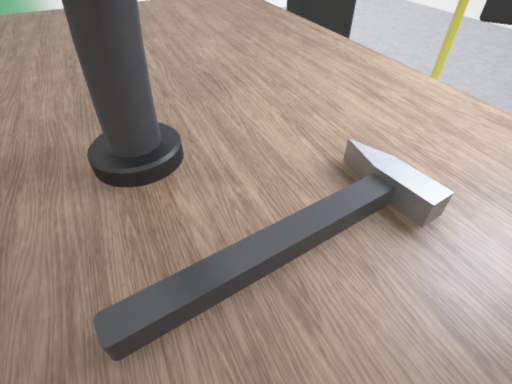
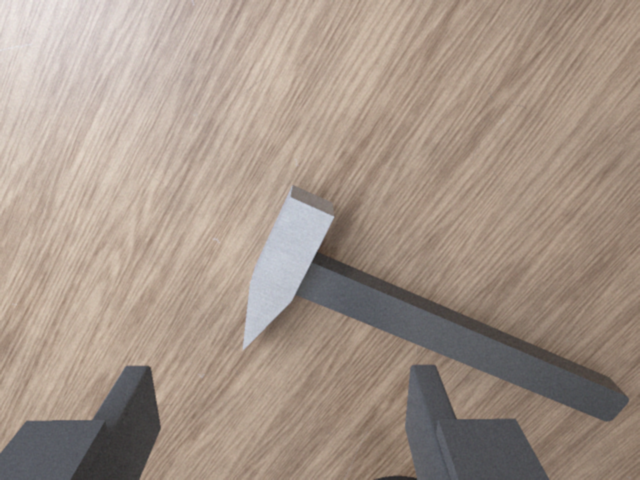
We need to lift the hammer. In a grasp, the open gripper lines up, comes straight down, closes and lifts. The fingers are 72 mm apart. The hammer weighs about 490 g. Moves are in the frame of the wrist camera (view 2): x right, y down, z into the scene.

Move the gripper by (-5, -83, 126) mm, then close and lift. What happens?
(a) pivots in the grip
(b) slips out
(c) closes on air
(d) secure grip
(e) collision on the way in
b
